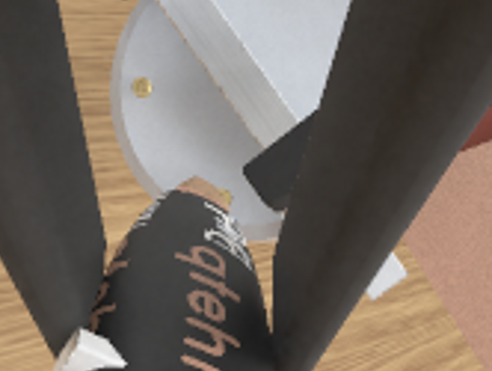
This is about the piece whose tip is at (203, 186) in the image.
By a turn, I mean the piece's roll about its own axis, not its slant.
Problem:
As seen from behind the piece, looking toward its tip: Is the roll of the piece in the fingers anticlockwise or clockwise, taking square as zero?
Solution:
Clockwise

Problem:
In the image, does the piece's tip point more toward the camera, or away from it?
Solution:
Away

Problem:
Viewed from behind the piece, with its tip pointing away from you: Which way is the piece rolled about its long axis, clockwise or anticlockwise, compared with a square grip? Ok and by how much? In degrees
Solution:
27° clockwise

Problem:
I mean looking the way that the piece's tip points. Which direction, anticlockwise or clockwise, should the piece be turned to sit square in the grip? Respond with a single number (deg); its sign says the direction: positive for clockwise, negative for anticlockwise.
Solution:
-27
